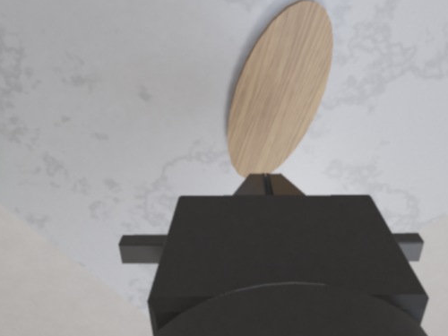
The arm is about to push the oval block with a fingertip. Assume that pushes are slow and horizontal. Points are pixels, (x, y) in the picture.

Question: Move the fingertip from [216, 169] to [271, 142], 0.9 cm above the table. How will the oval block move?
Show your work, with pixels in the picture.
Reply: In the picture, it goes mostly right.
The center of mass is at [276, 97].
The push's line passes below the center of mass.
Pushing right, below the center of mass, turns it counterclockwise.
Answer: It slides, and turns counterclockwise by about 20° (seen from above).
